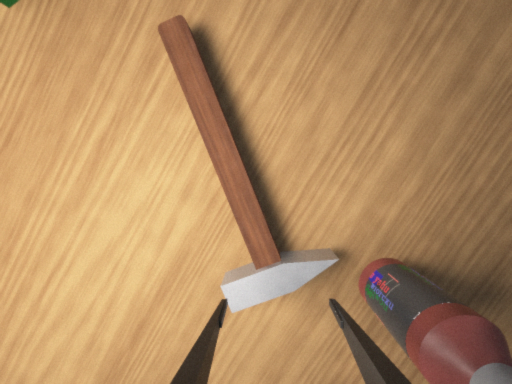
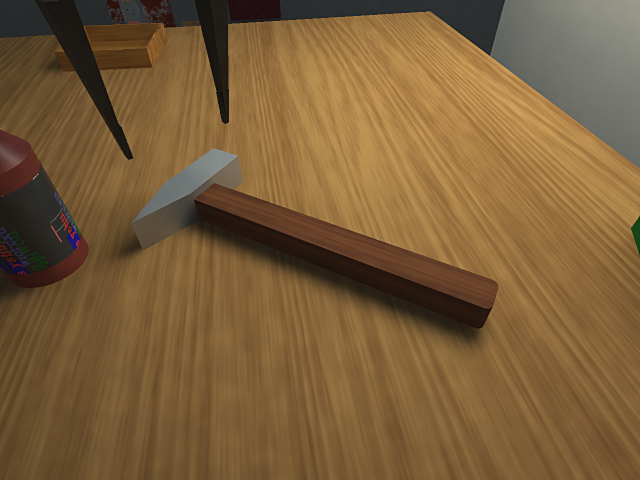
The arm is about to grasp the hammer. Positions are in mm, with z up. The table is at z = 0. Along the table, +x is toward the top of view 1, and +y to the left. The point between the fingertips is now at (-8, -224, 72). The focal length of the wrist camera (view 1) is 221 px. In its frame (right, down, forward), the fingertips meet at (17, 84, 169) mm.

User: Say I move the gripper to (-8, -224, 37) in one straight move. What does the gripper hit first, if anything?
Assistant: Nothing

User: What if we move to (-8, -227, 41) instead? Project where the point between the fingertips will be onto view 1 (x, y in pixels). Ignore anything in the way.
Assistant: (278, 280)

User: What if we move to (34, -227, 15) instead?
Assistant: (277, 228)

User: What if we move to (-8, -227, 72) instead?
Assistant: (282, 301)

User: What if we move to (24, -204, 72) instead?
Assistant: (252, 260)

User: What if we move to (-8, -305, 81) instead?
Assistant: (392, 311)

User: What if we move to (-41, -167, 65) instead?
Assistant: (206, 333)
